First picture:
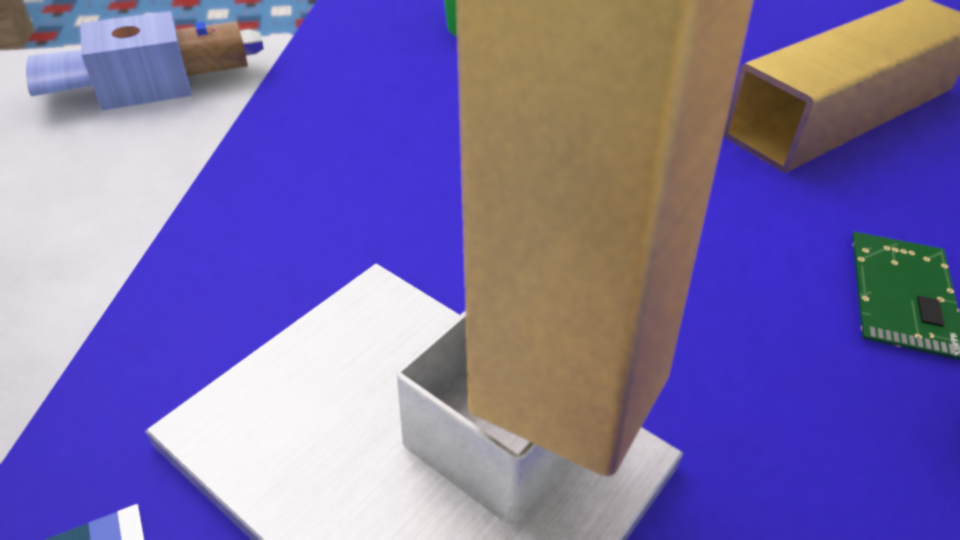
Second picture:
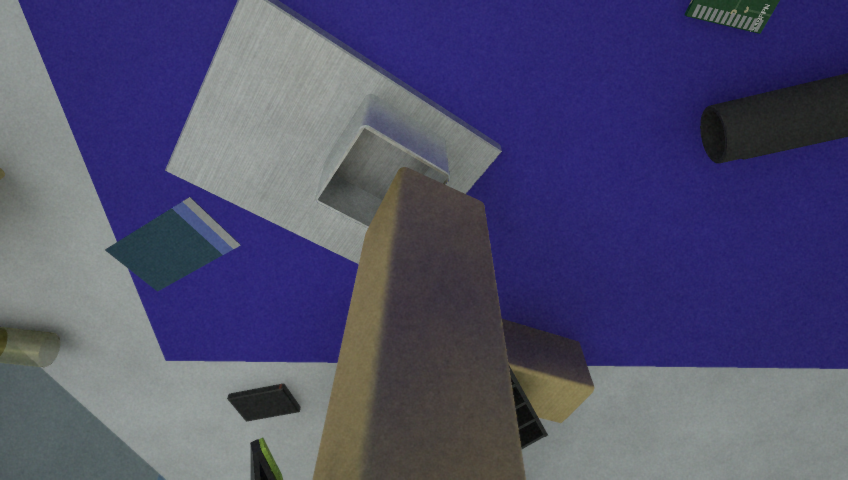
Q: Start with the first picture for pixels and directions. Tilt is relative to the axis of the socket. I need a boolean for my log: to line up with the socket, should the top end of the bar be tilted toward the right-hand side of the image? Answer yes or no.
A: yes
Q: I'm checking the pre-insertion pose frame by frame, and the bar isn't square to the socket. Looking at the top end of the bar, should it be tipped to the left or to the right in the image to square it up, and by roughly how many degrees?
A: To the right, about 2.4°
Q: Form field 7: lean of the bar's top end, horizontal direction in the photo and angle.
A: Left, 2.4°
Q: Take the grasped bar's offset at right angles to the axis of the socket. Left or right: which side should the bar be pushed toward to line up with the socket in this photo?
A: left
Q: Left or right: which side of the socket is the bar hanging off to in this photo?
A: right
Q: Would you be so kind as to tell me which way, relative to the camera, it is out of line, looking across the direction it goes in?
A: Toward the camera
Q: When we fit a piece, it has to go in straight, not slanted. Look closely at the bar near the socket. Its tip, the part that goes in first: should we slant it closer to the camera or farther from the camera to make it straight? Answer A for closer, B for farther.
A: B
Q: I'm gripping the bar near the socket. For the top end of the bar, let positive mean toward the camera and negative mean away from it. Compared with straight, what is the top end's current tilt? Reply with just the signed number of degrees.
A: -3.5
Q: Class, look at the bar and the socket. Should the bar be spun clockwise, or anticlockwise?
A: clockwise
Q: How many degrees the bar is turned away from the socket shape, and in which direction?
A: 7.8° counterclockwise
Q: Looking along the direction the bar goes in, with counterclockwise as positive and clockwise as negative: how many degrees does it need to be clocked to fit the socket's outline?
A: -7.8°
